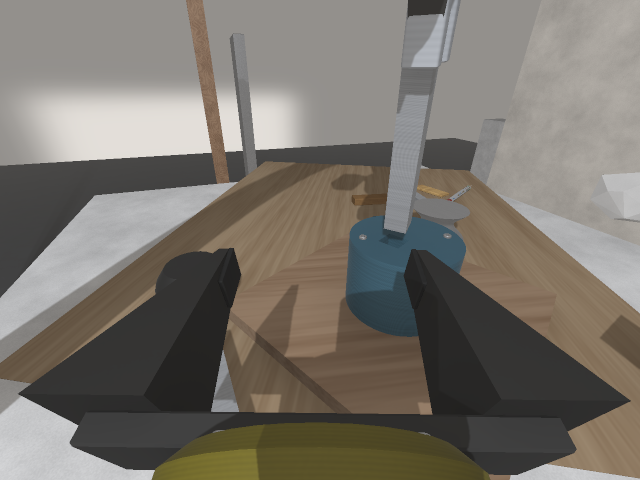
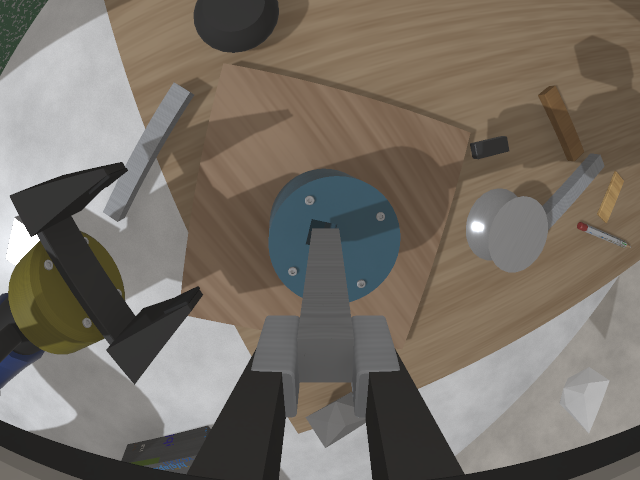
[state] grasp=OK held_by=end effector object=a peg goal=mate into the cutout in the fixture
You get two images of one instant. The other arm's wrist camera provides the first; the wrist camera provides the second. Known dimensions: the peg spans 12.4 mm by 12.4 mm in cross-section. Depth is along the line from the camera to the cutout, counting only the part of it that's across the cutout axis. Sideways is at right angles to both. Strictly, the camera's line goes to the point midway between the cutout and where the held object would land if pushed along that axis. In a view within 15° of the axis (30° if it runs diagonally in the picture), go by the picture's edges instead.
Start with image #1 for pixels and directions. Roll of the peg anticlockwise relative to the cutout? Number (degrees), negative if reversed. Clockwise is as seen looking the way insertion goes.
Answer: 14
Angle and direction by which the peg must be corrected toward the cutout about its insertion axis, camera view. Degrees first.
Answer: 14° clockwise
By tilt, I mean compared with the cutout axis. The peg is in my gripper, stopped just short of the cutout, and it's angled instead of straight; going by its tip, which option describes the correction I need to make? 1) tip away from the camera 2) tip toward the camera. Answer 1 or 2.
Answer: 2
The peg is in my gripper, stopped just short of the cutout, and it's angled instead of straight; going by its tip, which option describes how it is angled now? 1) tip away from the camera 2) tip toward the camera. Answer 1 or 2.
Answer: 1
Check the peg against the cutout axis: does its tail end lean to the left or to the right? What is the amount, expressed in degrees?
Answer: Left, 1°
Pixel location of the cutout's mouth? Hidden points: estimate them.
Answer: (393, 240)
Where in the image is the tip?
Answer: (397, 225)
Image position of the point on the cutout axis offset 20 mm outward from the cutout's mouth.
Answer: (398, 209)
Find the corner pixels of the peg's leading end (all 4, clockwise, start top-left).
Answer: (390, 217), (410, 222), (405, 233), (383, 228)
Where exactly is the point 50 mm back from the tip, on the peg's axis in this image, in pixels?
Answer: (410, 136)
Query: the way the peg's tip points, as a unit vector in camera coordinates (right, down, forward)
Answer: [0.04, 0.81, 0.59]
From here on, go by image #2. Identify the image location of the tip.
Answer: (325, 241)
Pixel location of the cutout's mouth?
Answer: (321, 234)
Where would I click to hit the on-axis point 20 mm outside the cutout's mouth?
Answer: (327, 245)
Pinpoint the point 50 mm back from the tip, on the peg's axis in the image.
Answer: (325, 284)
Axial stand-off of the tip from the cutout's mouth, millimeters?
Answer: 9.9 mm
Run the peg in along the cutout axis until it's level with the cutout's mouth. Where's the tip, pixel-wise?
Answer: (322, 235)
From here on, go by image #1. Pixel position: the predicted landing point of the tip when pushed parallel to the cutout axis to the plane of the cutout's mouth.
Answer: (395, 240)
